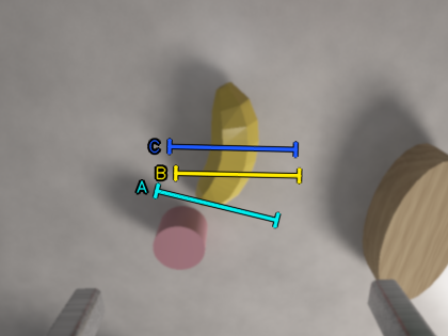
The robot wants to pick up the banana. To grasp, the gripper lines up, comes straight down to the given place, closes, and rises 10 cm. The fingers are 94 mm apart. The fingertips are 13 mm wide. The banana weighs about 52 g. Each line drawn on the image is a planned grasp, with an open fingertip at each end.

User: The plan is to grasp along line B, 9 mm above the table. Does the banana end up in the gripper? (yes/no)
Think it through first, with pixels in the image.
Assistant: Open fingertips: [175, 173] and [299, 175]
Way in: clear.
The fingers overlap it by 20 mm from their tips.
Width at the pads: 35 mm
Once gripped, the pads press on it about 5° from head-on.
Weight: about 52 g
Center of mass: [228, 154], 17 mm horizontally from the middle of where it's gripped
The pads can hold that.
Answer: yes
